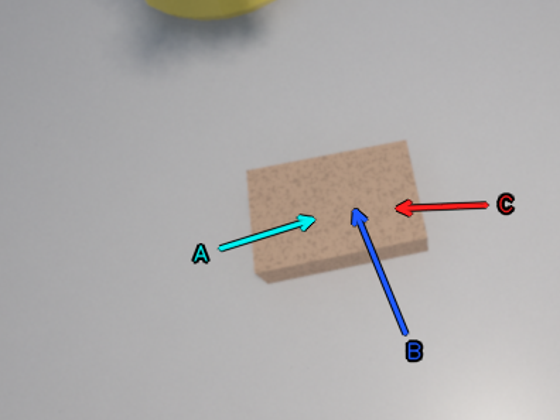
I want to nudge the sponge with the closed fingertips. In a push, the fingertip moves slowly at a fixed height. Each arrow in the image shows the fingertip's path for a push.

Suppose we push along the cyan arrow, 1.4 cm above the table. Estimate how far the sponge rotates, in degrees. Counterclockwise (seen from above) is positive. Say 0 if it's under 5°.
0
